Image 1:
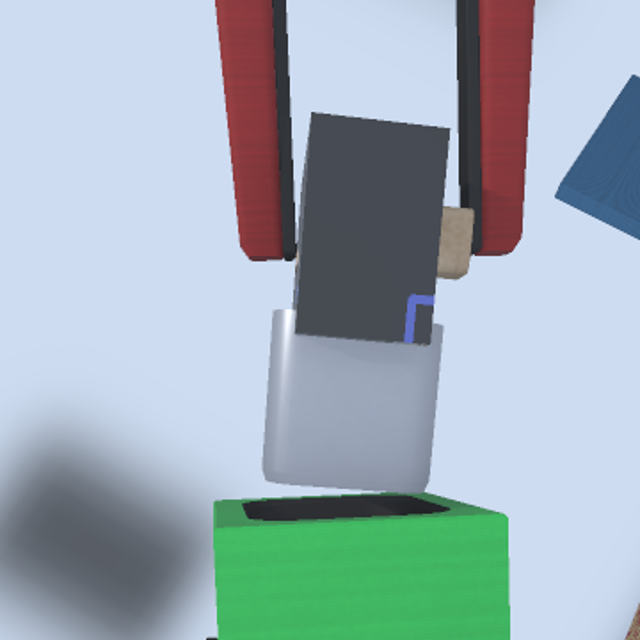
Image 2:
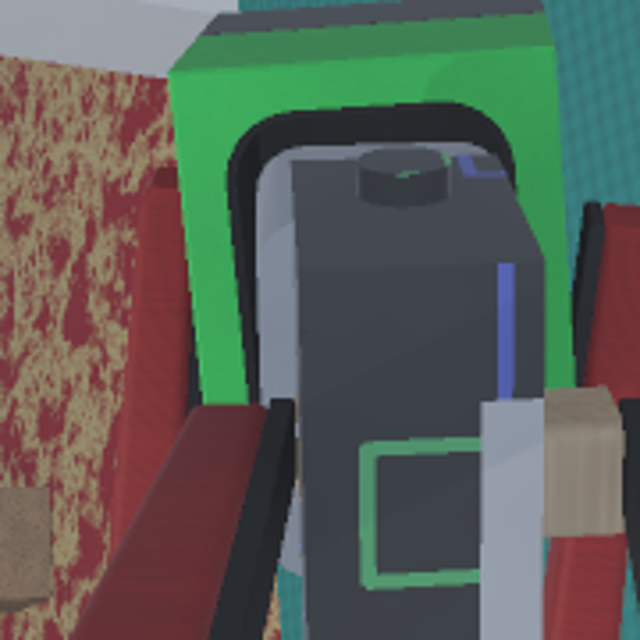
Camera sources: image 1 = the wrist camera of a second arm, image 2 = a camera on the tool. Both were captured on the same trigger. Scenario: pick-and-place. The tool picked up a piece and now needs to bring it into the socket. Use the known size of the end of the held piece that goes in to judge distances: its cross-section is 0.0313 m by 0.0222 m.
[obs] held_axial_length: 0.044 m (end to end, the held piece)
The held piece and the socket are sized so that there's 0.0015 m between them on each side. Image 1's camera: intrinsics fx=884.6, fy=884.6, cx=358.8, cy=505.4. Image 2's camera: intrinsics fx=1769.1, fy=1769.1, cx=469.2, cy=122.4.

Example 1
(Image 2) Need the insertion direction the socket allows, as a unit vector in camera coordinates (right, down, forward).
[0.00, -0.22, 0.98]
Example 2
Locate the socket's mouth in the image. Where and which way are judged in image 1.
(338, 505)
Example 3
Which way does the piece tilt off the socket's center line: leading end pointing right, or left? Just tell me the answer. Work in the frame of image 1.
left
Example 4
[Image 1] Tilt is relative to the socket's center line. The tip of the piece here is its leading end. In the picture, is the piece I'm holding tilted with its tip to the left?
Yes
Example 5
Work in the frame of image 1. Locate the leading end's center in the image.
(339, 477)
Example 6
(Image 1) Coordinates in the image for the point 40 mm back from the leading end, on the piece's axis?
(362, 192)
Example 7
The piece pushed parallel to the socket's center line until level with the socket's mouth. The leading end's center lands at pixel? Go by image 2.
(383, 288)
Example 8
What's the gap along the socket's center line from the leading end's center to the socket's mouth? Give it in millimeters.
4 mm
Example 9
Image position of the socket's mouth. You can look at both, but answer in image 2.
(380, 292)
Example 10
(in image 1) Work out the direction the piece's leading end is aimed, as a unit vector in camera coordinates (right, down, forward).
[-0.08, 0.99, 0.12]
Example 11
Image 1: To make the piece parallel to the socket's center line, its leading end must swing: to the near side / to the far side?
near side
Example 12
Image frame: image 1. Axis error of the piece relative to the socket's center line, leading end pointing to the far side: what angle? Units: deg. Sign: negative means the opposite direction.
+2
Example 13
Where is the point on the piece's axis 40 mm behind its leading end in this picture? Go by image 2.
(419, 505)
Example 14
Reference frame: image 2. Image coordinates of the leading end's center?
(381, 301)
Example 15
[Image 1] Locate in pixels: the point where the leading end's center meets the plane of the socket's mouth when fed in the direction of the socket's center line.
(340, 505)
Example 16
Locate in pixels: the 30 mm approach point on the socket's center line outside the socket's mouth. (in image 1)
(330, 295)
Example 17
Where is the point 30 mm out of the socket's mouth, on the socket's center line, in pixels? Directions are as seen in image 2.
(362, 410)
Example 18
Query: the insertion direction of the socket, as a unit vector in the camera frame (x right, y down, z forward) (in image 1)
[0.03, 1.00, 0.09]
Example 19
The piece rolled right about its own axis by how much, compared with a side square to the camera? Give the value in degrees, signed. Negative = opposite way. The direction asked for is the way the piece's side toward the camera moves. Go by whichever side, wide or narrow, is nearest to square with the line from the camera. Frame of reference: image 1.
+5
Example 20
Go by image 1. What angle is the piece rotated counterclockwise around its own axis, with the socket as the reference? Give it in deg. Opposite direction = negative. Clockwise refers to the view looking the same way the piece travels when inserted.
-4
